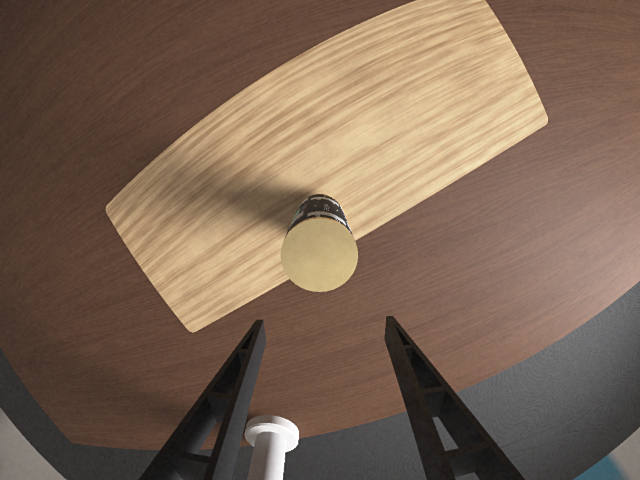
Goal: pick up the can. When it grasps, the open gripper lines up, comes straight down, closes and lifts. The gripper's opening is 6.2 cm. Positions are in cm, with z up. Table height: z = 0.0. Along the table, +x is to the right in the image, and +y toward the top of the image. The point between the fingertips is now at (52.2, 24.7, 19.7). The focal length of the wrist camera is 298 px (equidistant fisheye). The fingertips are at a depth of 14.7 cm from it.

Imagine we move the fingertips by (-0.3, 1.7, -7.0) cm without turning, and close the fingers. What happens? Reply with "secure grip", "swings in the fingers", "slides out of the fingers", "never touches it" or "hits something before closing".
secure grip

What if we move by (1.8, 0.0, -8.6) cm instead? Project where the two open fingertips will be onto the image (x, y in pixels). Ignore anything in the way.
(306, 270) and (385, 267)

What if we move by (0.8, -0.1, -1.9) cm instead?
(284, 314) and (392, 310)
